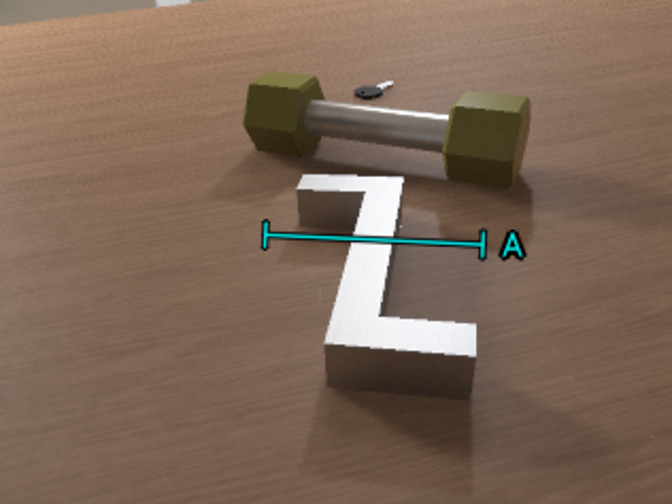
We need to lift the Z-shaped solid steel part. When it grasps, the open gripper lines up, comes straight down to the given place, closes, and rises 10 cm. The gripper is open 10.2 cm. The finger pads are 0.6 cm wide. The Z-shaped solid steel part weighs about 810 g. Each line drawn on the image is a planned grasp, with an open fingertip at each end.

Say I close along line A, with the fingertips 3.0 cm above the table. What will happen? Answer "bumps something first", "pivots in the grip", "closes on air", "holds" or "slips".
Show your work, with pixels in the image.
Open fingertips: (265, 234) and (482, 244)
Way in: clear.
Between the pads: nothing. They close 0.6 cm short of it.
Answer: closes on air
